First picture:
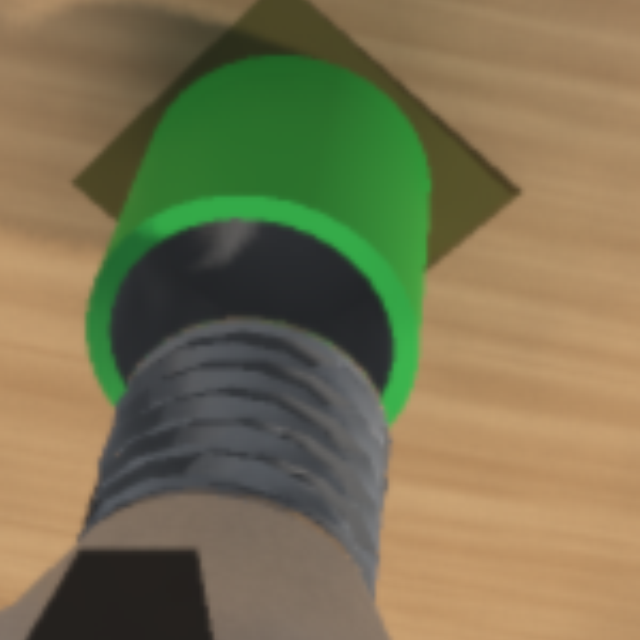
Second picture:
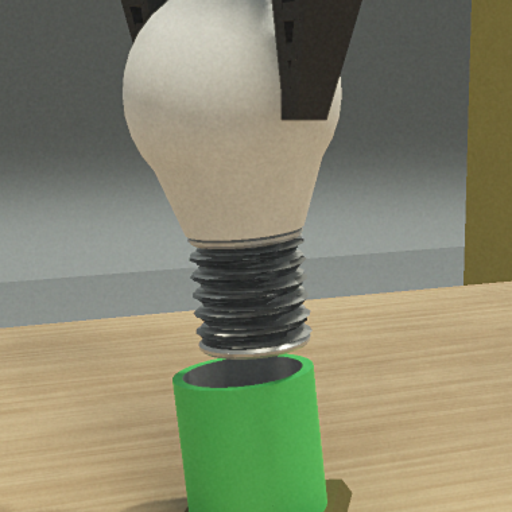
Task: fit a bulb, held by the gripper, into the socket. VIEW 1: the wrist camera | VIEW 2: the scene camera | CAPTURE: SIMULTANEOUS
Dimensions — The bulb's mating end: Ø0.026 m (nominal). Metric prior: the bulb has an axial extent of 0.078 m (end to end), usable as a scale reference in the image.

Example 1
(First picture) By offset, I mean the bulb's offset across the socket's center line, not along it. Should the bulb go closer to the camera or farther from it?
Closer

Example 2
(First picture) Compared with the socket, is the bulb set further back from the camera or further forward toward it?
Further back

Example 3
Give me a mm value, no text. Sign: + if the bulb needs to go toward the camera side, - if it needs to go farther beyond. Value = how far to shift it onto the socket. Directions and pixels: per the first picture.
4

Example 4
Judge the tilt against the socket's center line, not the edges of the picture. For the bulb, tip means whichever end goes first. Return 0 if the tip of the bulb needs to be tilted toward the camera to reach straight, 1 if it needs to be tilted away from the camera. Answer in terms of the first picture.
1

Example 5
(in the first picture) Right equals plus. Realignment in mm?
-2 mm

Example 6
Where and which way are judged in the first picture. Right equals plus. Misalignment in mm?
2 mm
